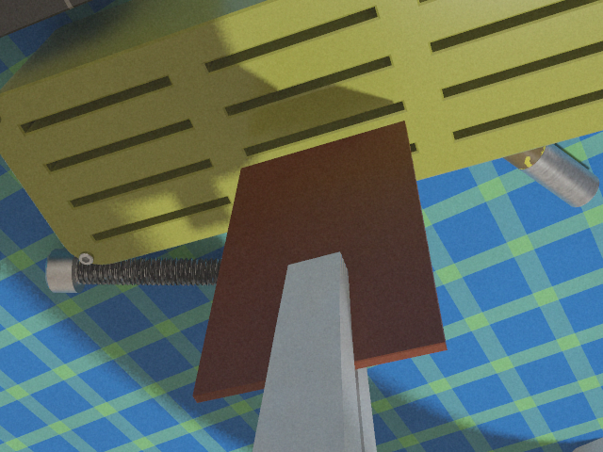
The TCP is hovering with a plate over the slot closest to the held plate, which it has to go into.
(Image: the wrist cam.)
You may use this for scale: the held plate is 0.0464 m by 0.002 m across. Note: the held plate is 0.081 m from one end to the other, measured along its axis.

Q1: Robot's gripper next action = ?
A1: It's lined up and straight, so guide it straight in.
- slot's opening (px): (322, 130)
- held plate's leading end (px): (321, 147)
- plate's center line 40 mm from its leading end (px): (319, 236)
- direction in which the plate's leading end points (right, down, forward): [0.04, -0.59, 0.81]
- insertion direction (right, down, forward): [0.04, -0.58, 0.81]
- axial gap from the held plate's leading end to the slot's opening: 10 mm
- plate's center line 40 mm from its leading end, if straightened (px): (319, 236)
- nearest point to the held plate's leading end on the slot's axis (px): (321, 148)
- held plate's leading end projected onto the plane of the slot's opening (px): (322, 130)
